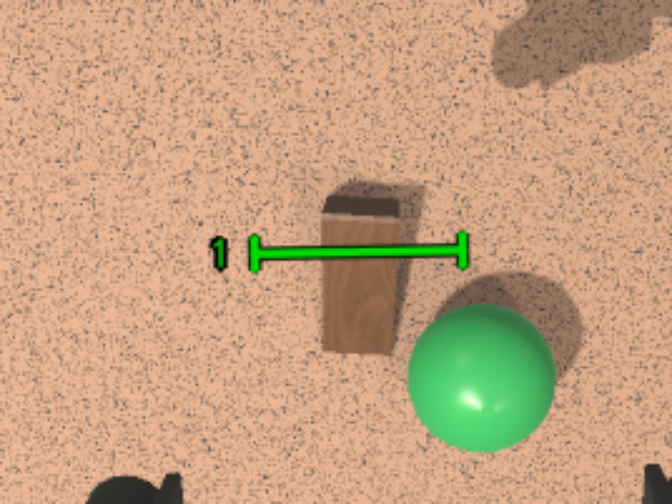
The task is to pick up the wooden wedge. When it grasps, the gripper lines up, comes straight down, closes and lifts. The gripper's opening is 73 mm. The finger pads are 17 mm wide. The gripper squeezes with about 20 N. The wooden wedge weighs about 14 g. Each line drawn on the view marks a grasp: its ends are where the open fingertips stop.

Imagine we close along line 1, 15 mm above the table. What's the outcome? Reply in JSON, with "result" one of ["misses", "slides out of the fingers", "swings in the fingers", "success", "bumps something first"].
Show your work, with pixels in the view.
Open fingertips: [254, 253] and [462, 250]
Way in: clear.
The fingers overlap it by 9 mm from their tips.
Width at the pads: 26 mm
Once gripped, the pads press on it head-on.
Weight: about 14 g
Center of mass: [360, 263], 7 mm horizontally from the middle of where it's gripped
The pads can hold that.
Answer: {"result": "success"}
